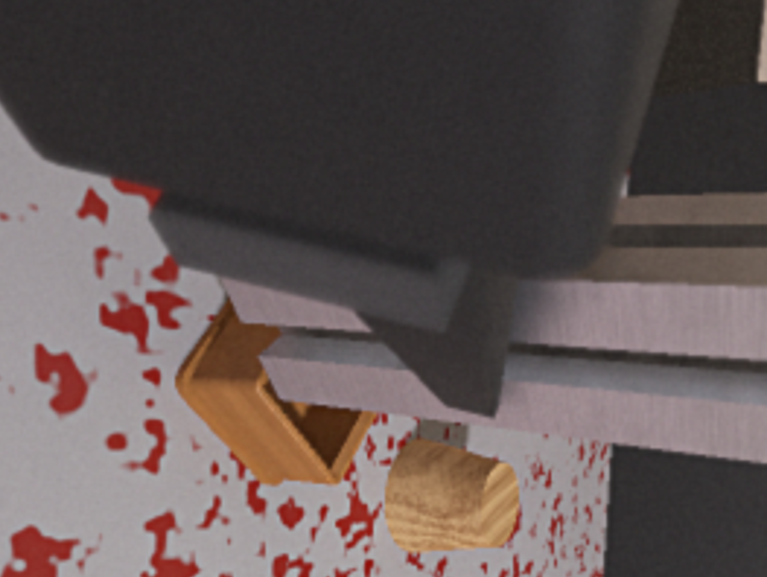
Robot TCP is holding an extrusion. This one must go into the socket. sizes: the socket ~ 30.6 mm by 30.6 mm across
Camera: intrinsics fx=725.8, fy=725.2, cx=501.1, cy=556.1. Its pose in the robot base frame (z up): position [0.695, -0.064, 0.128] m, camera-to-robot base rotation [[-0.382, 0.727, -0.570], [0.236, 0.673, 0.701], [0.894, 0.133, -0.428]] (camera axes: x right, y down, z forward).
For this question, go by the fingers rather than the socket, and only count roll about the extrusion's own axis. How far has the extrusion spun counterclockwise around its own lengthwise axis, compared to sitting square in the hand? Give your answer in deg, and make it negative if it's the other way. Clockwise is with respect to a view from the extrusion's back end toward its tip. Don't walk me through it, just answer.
-21

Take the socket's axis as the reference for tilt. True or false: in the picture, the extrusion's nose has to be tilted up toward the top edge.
False

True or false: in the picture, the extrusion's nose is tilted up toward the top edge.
True

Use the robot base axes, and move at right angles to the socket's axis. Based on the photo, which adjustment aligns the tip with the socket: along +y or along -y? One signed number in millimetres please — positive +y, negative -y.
25

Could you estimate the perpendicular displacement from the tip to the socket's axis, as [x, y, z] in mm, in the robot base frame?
[-5.0, 25.0, 0.0]

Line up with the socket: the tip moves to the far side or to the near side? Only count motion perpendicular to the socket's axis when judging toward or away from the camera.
Far side

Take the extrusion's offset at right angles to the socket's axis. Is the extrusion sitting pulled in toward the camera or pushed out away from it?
Pulled in toward the camera, 18 mm.

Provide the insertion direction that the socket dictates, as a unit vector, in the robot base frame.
[0.00, 0.00, -1.00]

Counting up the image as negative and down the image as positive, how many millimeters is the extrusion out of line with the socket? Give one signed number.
-18 mm

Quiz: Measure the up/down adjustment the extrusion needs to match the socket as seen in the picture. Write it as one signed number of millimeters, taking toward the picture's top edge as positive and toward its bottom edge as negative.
-18 mm

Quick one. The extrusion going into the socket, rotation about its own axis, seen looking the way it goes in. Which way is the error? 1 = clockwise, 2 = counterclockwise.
1

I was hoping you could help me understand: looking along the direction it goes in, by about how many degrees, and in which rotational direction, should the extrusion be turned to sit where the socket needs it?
12° counterclockwise

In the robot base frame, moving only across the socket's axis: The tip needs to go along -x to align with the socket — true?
Yes

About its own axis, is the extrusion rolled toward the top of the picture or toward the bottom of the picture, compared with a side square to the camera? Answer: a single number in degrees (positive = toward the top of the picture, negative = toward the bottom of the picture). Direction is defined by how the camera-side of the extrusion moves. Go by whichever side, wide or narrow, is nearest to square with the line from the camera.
-31

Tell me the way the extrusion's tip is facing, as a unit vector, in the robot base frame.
[-0.05, -0.04, -1.00]
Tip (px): [292, 302]
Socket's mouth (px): [333, 384]
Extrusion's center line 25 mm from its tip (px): [385, 307]
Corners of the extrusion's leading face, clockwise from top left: [216, 270], [306, 203], [353, 328], [279, 399]
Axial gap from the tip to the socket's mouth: 5 mm
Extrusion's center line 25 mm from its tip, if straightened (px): [386, 300]
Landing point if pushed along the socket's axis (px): [277, 303]
